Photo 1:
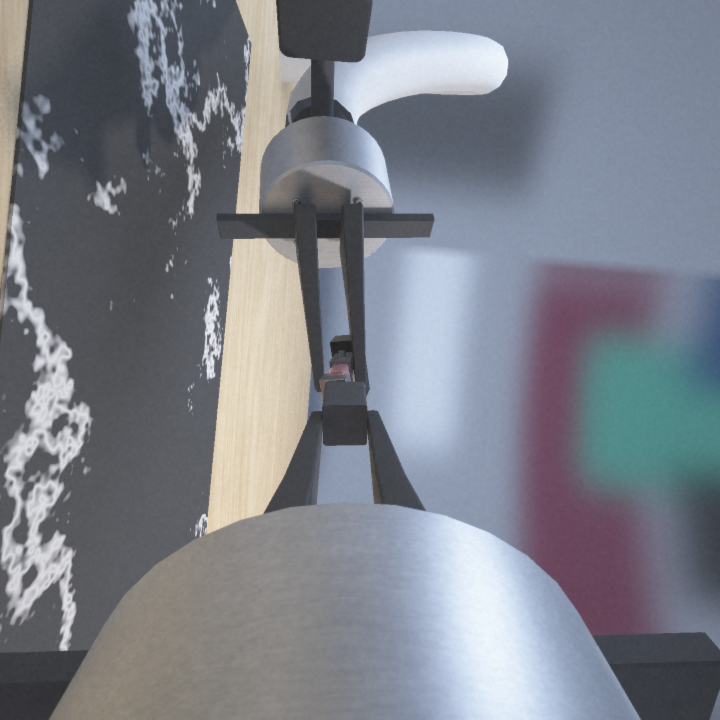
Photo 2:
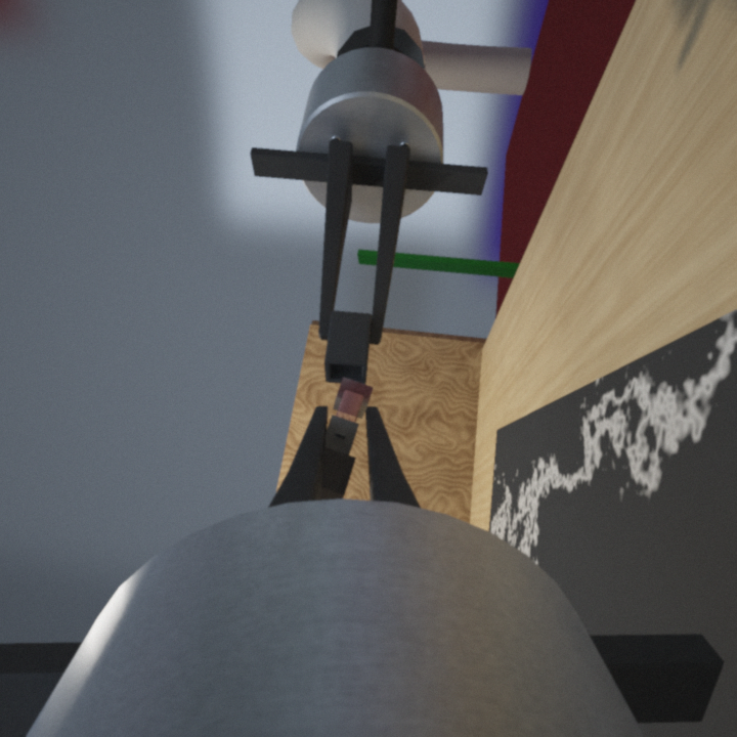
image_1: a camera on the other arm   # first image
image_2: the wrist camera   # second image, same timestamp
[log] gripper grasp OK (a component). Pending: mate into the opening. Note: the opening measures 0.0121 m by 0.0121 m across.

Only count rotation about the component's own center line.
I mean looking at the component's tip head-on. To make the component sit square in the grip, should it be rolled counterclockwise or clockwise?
Clockwise

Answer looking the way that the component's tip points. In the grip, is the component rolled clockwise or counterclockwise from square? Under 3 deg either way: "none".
Clockwise

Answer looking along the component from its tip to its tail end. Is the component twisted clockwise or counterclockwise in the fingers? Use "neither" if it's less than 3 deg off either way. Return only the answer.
Counterclockwise

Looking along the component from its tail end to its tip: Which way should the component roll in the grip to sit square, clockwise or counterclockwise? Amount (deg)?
Counterclockwise, 7 deg
